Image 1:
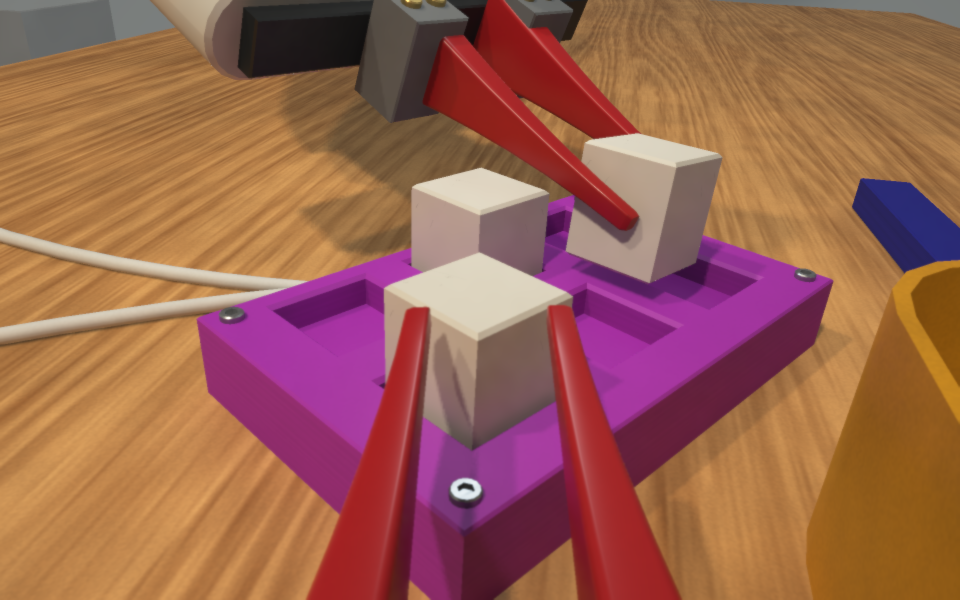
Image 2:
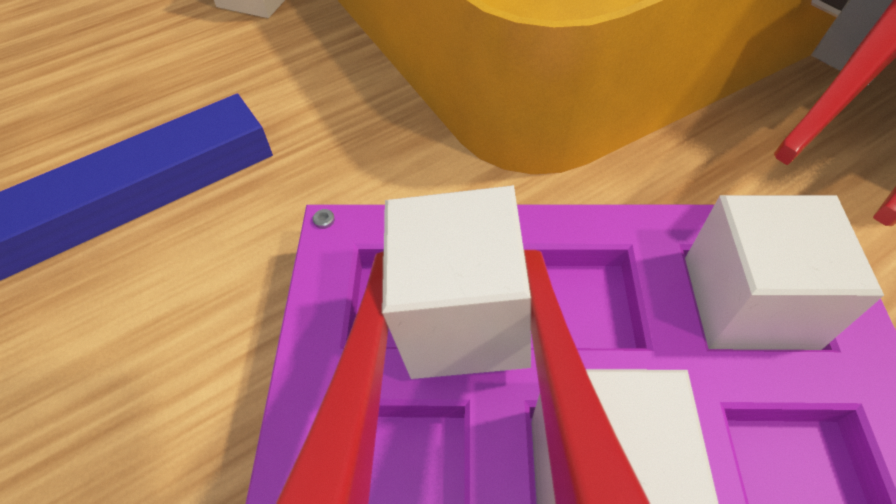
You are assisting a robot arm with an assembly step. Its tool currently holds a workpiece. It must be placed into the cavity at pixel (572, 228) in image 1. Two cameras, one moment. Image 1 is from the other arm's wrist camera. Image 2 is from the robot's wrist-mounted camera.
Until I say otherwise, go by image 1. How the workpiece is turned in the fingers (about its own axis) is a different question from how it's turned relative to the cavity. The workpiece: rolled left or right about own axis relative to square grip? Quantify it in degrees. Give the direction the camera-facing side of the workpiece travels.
right, 3°

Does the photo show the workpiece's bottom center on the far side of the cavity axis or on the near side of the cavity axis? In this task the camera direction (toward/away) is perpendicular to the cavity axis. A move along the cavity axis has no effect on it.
near side

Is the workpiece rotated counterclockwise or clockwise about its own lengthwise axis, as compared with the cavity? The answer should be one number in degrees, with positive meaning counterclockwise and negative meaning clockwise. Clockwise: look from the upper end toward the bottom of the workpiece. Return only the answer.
4

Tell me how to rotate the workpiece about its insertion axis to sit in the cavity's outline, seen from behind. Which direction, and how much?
Clockwise, 4 degrees

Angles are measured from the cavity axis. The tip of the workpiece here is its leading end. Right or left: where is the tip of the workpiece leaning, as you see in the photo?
left

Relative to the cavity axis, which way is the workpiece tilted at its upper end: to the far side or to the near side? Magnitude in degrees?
far side, 5°

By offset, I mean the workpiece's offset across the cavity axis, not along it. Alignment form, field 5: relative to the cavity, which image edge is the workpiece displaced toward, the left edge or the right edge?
Right edge

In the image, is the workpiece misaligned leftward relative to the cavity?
No

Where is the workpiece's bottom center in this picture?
(630, 260)

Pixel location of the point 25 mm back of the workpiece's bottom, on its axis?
(651, 161)

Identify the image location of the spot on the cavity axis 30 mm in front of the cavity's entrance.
(583, 125)

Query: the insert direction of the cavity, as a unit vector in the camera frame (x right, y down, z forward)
[-0.04, 0.88, 0.47]

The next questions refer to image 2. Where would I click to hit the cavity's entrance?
(396, 469)

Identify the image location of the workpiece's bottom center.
(467, 322)

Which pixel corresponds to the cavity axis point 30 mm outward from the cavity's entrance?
(376, 415)

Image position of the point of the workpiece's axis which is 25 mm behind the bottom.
(453, 254)

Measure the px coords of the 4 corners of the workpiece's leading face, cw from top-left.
(414, 282), (513, 272), (526, 366), (415, 376)

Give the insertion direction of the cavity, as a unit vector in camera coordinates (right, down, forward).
[0.02, 0.57, 0.82]

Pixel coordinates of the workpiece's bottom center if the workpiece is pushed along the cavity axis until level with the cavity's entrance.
(466, 331)

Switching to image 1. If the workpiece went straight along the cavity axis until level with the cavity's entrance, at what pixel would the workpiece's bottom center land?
(628, 275)
